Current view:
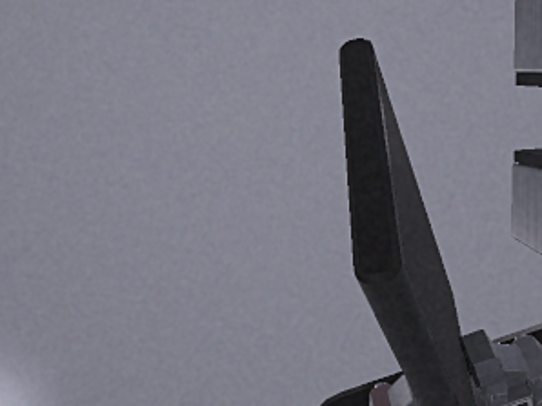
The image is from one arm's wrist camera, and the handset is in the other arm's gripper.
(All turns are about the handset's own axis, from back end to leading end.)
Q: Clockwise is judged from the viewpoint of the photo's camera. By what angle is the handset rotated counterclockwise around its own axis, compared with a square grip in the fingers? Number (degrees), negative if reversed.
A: -10
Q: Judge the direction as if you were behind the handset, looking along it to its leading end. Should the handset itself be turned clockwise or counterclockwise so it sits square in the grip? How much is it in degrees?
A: 10 deg clockwise
